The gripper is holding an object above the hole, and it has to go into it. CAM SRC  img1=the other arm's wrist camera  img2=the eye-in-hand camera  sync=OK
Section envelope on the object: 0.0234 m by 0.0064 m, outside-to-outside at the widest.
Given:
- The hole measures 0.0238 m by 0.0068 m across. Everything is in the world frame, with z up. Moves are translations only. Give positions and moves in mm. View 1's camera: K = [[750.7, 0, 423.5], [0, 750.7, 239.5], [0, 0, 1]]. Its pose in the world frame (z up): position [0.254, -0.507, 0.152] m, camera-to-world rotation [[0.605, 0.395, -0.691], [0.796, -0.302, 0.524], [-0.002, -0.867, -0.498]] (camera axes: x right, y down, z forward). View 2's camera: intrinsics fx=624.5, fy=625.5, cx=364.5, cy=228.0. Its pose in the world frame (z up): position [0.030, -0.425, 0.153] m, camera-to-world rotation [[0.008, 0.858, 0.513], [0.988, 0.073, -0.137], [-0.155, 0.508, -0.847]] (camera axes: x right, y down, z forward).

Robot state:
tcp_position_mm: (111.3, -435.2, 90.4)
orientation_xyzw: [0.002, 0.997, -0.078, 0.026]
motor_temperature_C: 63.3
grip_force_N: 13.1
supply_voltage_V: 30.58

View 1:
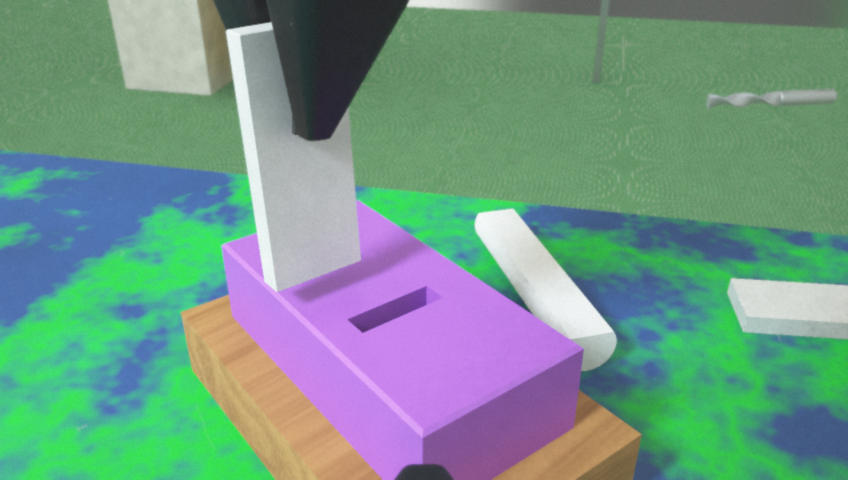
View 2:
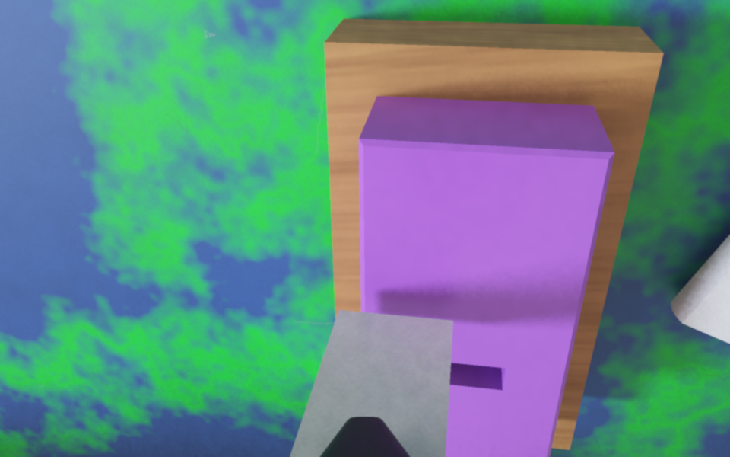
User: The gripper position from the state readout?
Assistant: (111.3, -435.2, 90.4)
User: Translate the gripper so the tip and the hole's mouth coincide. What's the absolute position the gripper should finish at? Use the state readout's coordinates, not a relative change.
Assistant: (128.7, -423.0, 83.9)
